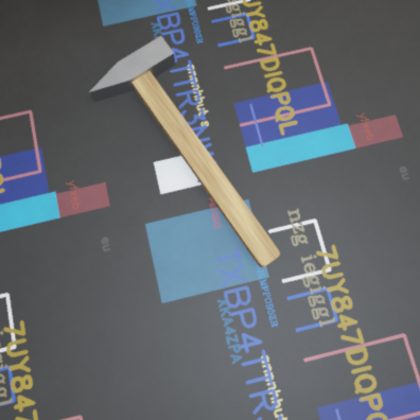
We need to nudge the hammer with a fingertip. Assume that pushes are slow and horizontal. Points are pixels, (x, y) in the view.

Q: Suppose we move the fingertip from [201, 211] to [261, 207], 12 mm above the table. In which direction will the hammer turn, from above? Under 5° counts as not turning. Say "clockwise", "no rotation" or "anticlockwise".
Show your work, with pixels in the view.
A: In the view, it goes mostly right.
The center of mass is at [146, 82].
The push's line passes below the center of mass.
Pushing right, below the center of mass, turns it counterclockwise.
Answer: anticlockwise
